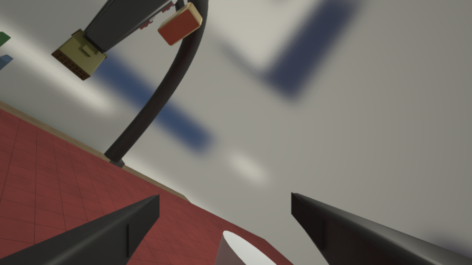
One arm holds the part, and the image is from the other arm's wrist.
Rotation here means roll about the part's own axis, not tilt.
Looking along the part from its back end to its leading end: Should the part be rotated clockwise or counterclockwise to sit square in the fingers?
Clockwise
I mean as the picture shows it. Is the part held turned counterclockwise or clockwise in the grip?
Clockwise
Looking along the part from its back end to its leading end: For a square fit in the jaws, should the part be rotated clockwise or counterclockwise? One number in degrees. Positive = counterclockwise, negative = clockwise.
-5
